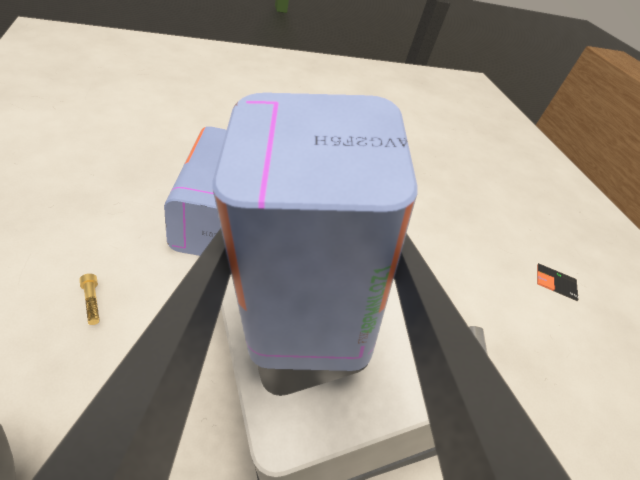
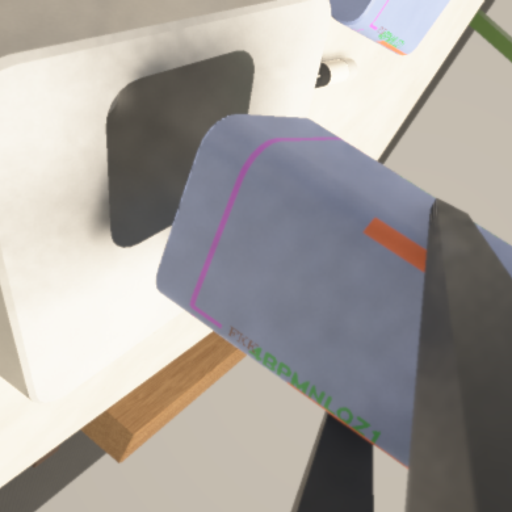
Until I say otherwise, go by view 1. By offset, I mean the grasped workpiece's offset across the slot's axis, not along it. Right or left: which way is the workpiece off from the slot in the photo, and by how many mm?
Right, 2.3 mm

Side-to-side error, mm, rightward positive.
2.3 mm

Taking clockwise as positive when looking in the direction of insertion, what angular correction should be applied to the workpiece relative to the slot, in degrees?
-19.1°

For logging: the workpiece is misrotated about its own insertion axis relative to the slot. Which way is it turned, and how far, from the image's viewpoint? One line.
clockwise 19.1 degrees

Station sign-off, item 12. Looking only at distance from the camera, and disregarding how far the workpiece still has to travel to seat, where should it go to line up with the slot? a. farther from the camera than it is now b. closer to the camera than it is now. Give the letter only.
a

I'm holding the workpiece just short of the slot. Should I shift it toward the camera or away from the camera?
I should shift it away from the camera.

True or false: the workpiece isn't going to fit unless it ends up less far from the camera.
False
